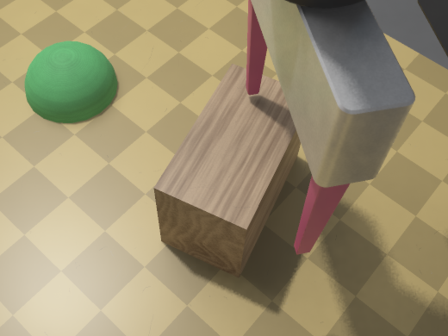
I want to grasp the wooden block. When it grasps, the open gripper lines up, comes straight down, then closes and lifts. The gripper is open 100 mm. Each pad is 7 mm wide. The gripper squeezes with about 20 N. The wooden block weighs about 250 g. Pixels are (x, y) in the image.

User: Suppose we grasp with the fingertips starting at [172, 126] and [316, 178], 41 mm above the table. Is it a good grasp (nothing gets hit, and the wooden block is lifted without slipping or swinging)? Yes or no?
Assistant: Yes
